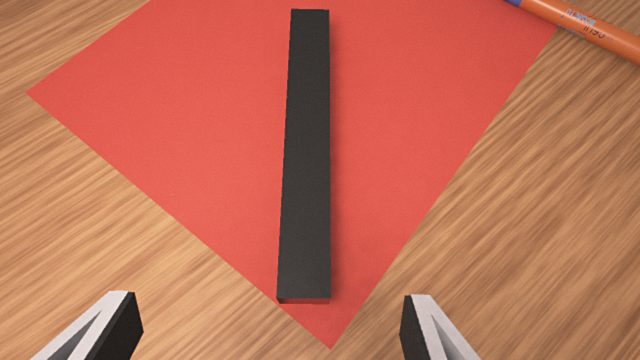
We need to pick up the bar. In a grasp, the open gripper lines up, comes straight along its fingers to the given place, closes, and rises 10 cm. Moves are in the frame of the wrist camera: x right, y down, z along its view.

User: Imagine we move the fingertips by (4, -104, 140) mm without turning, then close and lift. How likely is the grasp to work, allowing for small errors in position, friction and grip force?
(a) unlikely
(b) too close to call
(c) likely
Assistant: a

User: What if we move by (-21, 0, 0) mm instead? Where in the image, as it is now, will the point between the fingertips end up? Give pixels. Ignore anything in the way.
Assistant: (183, 313)

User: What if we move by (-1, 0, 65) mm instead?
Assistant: (288, 259)

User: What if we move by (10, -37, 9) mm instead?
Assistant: (315, 163)
